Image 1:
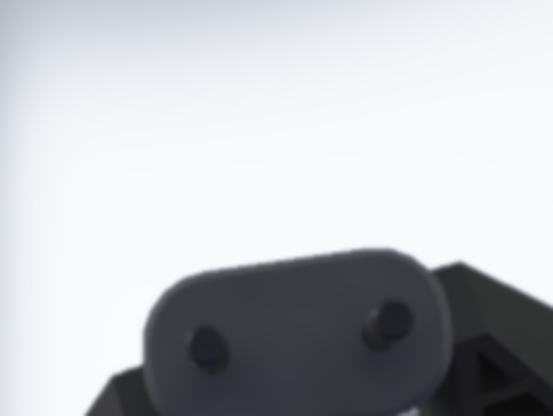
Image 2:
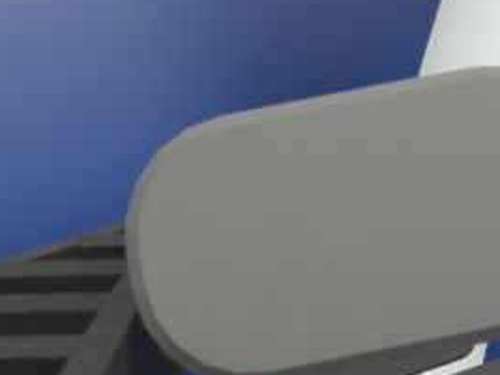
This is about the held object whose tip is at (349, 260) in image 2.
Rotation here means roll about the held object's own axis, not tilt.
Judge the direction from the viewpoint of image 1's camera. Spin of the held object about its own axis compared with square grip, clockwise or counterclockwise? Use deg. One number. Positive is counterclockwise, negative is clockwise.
-10
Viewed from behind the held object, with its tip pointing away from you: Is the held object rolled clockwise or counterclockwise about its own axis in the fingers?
counterclockwise
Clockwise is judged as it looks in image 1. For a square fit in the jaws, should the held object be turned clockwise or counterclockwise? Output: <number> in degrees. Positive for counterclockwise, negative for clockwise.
10
